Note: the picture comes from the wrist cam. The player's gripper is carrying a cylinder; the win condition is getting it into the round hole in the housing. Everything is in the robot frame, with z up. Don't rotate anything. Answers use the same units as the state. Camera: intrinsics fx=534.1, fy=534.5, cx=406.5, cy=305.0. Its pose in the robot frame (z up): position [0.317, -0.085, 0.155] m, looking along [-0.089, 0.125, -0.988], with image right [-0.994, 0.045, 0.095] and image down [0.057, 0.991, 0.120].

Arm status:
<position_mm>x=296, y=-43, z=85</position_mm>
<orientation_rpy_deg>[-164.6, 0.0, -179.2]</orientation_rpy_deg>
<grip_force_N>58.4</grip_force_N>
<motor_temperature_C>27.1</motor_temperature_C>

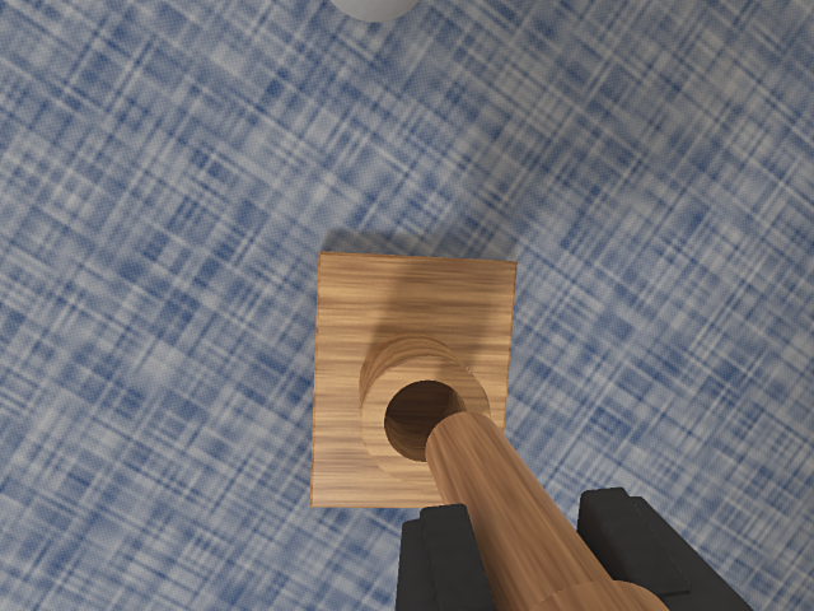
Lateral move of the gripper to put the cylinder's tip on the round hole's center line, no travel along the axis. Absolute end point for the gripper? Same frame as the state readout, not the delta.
x=302, y=-44, z=85
